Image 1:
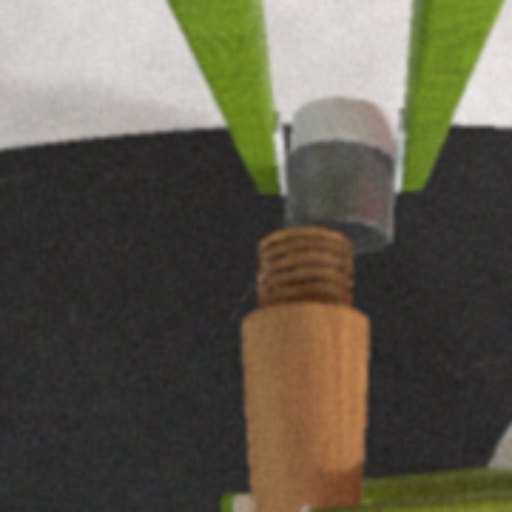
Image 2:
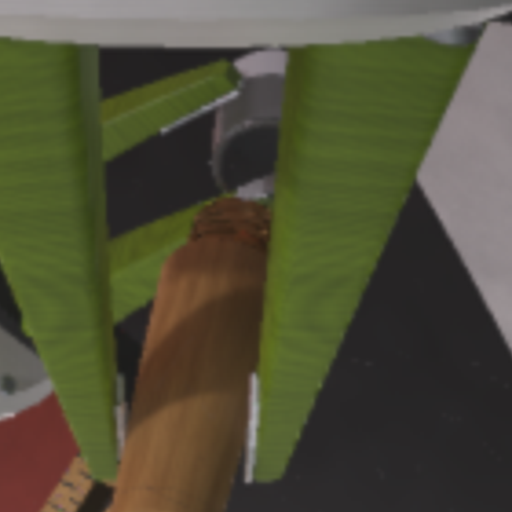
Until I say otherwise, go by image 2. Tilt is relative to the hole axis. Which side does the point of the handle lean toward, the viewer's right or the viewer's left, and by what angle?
The viewer's right, 7.3°
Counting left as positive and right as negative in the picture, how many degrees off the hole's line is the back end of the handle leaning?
7.3°
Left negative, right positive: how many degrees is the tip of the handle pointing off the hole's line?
7.3°
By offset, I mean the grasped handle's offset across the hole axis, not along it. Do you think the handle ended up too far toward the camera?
No
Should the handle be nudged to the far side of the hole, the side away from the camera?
No
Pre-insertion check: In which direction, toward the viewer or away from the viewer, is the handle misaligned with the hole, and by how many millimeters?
Away from the viewer, 10 mm
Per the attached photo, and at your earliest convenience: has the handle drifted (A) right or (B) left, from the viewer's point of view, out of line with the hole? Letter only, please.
B
